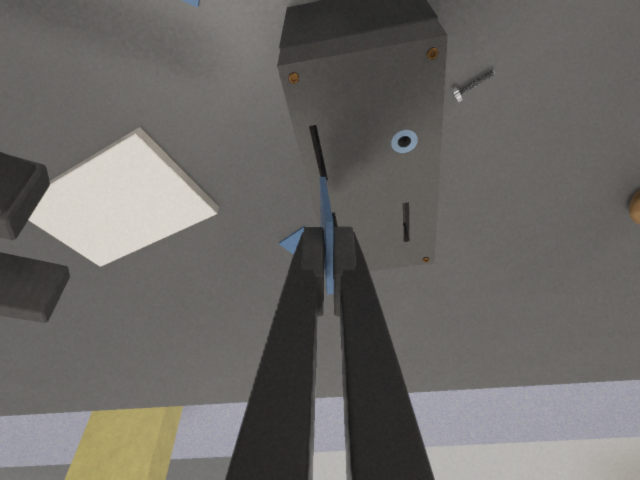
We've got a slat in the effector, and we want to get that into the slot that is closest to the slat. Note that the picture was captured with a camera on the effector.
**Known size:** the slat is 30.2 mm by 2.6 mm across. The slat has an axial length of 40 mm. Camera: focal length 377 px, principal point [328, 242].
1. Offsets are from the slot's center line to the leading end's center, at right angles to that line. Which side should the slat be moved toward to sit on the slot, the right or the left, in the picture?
left

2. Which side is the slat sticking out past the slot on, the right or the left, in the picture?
right

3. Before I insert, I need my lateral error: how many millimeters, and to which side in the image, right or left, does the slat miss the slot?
1.8 mm, right

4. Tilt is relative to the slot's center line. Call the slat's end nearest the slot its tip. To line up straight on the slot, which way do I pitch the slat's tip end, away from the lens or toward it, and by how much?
Toward the lens, 16°

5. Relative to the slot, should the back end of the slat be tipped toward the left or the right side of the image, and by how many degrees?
Toward the left side, 3 degrees

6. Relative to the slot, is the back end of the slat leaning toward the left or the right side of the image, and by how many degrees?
Toward the right side, 3 degrees

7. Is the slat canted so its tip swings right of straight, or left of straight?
Left

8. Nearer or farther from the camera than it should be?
farther

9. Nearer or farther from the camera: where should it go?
nearer

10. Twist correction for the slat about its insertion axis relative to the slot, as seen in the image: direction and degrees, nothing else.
counterclockwise 9°

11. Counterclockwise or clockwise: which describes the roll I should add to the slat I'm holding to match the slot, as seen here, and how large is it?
Counterclockwise, 9°.

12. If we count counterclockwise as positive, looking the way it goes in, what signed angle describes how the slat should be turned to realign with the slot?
9°
